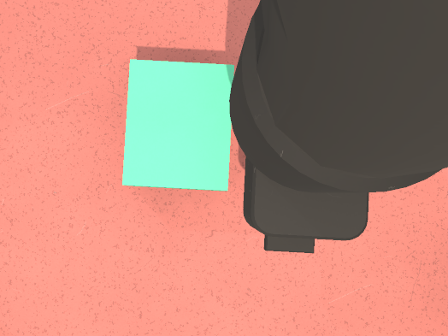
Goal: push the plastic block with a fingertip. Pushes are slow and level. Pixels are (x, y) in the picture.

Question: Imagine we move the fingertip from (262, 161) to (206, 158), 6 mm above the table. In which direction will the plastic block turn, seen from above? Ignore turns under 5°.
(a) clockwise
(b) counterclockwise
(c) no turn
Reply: a
